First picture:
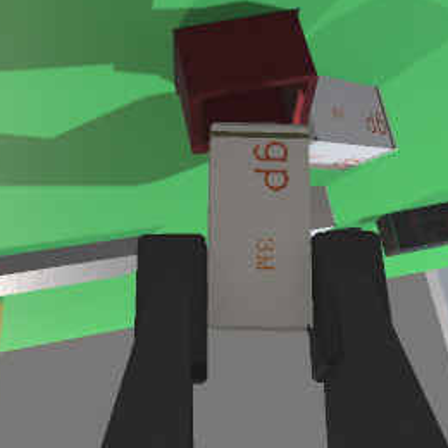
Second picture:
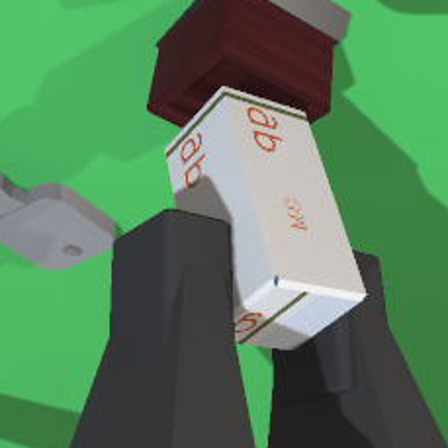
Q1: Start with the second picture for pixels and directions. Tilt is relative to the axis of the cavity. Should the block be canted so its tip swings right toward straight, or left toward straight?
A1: Right
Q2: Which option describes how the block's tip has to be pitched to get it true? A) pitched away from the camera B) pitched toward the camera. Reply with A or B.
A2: B
